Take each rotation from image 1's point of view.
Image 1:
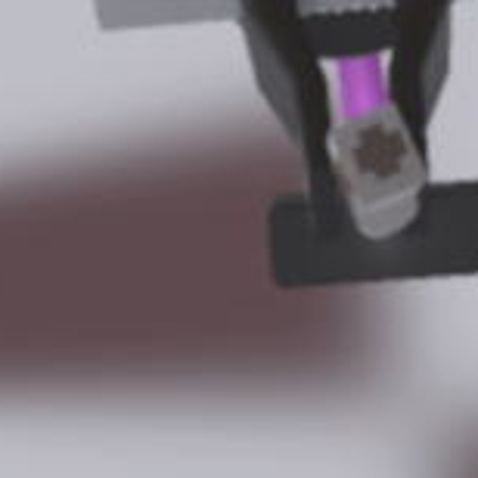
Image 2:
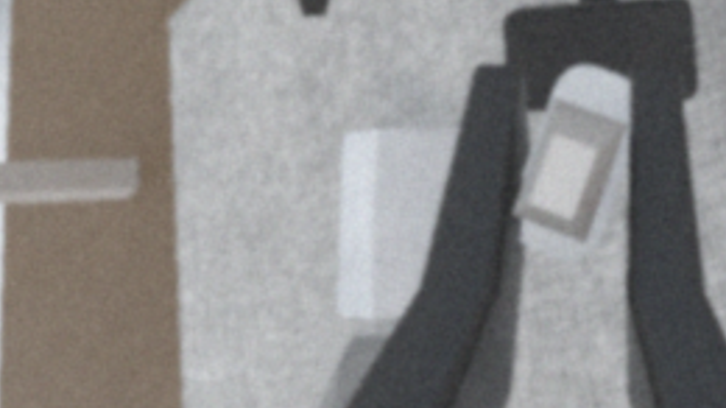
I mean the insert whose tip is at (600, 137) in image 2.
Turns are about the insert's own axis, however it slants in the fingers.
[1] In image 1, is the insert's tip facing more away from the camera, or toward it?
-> toward

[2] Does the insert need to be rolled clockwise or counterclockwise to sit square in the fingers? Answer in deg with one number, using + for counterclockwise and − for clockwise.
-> -19

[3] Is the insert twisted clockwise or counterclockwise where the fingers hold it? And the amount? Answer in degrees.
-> counterclockwise, 19°
